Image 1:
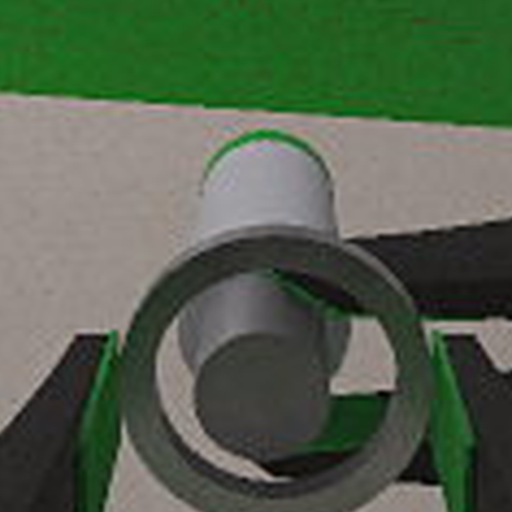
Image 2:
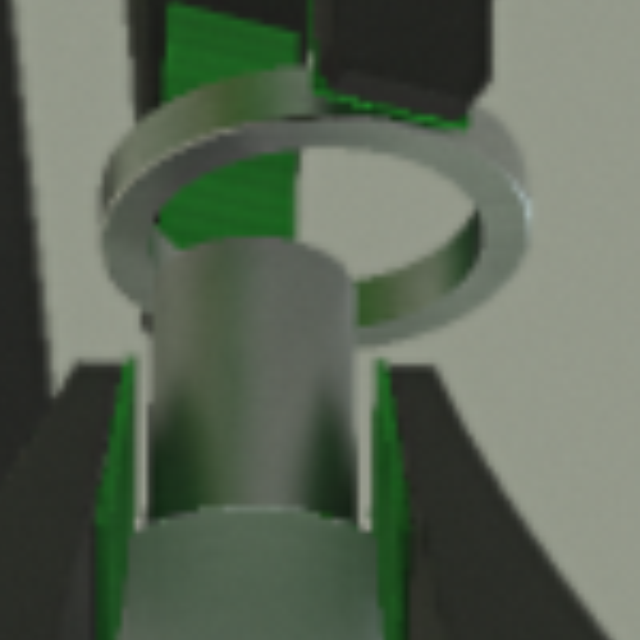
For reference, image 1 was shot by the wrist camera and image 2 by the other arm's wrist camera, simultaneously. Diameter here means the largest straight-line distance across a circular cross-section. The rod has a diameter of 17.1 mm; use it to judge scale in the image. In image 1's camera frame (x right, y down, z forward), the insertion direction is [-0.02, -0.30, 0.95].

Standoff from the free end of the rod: 4.7 mm
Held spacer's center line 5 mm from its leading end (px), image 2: (313, 197)
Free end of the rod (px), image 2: (253, 290)
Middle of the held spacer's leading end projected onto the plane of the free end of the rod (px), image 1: (276, 359)
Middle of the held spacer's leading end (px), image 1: (276, 371)
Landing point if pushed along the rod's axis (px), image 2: (316, 292)
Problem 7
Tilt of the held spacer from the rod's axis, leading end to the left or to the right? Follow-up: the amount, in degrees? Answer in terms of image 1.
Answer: 1° right
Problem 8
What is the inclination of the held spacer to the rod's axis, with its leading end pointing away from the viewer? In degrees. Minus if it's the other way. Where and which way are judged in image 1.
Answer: -1
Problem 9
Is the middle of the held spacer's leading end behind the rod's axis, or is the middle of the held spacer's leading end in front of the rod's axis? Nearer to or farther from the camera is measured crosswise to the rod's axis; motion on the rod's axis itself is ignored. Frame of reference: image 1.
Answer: In front
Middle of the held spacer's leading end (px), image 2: (315, 245)
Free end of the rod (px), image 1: (262, 397)
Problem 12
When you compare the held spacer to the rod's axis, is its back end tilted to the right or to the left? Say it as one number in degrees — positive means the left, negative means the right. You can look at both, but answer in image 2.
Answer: +1
